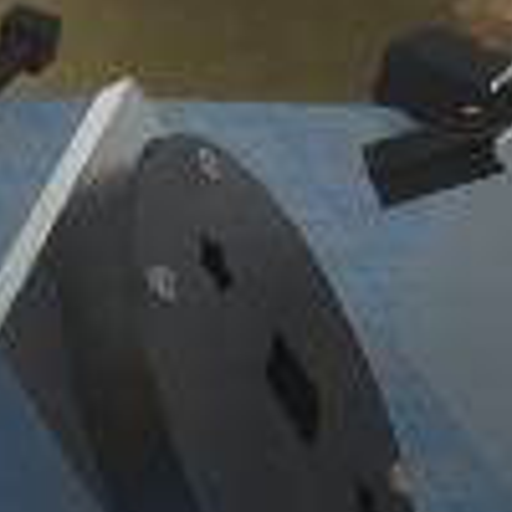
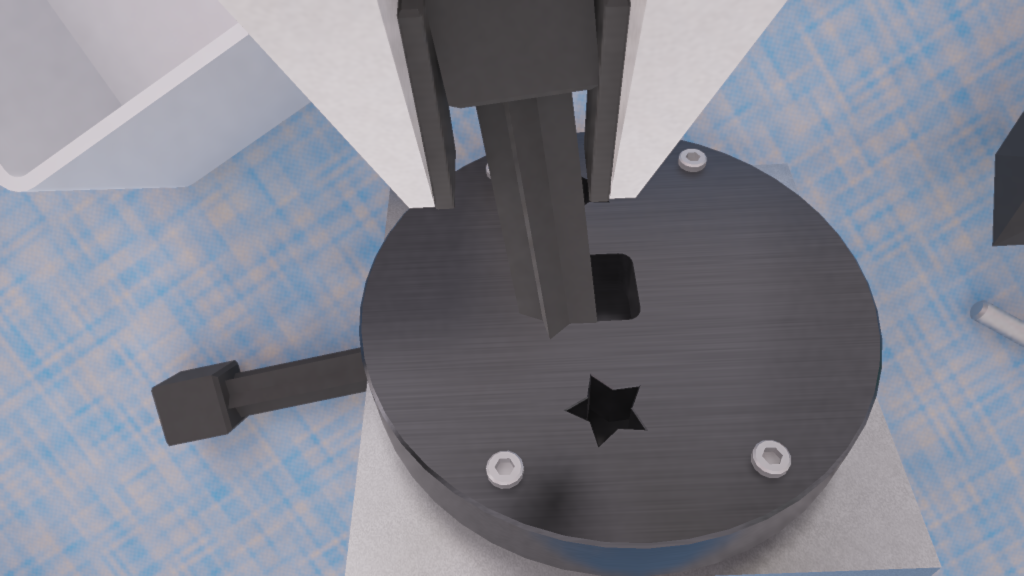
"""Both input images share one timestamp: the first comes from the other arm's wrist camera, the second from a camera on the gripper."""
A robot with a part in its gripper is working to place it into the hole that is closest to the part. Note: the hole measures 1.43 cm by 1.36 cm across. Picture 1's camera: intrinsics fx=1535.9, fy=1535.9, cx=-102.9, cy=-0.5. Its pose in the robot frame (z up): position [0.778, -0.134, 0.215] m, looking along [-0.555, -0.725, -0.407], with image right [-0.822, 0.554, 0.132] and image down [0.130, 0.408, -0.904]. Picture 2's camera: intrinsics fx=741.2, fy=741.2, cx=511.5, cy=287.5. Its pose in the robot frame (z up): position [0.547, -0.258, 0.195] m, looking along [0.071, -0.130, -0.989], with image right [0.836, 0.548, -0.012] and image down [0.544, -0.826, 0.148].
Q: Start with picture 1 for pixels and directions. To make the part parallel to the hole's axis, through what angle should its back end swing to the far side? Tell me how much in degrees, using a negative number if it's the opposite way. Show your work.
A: If it were straight, the part would be seen about 75° from end-on
It's seen about 83° from end-on
Its back end leans 83 - 75 = 8° to the far side, so its tip points to the near side
=> -8
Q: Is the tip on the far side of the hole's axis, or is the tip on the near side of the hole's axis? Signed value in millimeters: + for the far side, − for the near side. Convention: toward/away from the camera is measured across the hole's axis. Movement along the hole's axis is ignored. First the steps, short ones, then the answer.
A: Picture 1: tip at (373, 179), hole at (216, 263)
Picture 2: tip at (561, 308), hole at (608, 408)
Let g be the gap along the axis, d the offset away from picture 1's camera, and s the offset downward in picture 1
s ≈ -3.5 mm
In picture 1 it looks 31.0 mm out along the axis: 0.93 g + 0.37 d = 31.0
In picture 2 it looks -8.5 mm across the axis (right is positive): -0.98 d + 0.19 s = -8.5
Solving: g = 30.2 mm, d = 8.0 mm
=> +8.0
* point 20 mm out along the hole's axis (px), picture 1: (316, 224)
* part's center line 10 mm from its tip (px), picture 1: (429, 162)
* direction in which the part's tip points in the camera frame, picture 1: [-0.87, 0.35, 0.35]
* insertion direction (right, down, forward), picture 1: [-0.78, 0.42, 0.47]
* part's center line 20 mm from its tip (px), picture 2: (544, 200)
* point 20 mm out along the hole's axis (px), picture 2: (615, 344)
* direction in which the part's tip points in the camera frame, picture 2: [0.15, 0.71, 0.68]
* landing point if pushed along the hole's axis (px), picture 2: (559, 411)
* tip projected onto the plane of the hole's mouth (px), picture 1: (223, 240)
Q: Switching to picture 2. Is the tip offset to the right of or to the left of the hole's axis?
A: left
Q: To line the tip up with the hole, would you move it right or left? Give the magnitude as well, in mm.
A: 8.6 mm right
